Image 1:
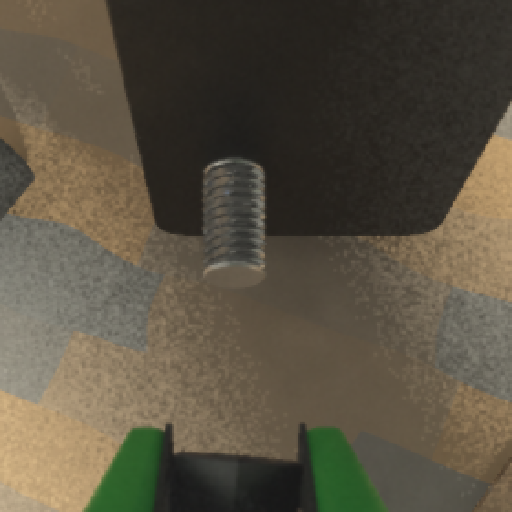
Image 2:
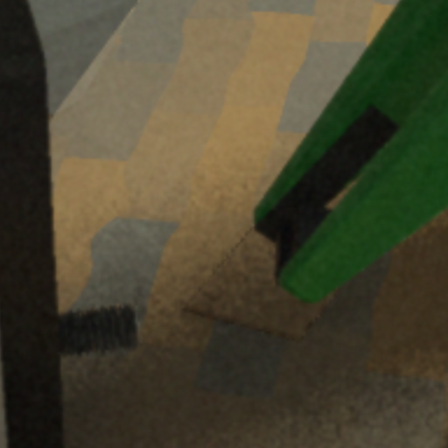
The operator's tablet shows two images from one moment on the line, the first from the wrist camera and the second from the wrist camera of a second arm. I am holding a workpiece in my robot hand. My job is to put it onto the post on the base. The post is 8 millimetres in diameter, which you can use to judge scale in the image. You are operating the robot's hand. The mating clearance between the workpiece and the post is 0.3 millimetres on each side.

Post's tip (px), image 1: (234, 277)
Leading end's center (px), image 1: (238, 456)
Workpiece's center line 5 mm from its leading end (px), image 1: (234, 505)
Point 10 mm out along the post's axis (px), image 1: (234, 356)
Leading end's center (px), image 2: (285, 246)
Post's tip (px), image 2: (136, 325)
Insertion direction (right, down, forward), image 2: [-0.99, 0.12, -0.03]
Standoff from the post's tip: 24.0 mm
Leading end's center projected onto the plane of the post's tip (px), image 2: (135, 263)
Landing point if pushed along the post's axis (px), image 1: (238, 237)

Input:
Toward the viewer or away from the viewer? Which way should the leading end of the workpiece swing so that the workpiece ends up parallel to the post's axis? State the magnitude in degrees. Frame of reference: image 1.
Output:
Away, 11°

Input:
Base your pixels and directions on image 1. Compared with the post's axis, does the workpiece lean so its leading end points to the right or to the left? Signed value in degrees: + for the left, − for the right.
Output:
-5

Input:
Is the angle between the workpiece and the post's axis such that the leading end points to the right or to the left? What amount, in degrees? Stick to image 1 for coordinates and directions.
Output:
Right, 5°

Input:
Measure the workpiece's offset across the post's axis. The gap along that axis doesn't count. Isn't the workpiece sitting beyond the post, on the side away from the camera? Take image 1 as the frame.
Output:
No

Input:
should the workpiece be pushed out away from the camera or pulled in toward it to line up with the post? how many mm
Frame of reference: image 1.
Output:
pushed out away from the camera, 11.5 mm

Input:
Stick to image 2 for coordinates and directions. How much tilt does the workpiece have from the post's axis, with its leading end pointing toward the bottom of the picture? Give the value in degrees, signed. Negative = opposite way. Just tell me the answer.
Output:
-12

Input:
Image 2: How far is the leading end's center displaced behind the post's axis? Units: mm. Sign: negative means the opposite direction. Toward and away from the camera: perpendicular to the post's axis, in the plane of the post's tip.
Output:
-6.1

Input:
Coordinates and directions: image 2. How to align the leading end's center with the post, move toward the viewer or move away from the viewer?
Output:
Away
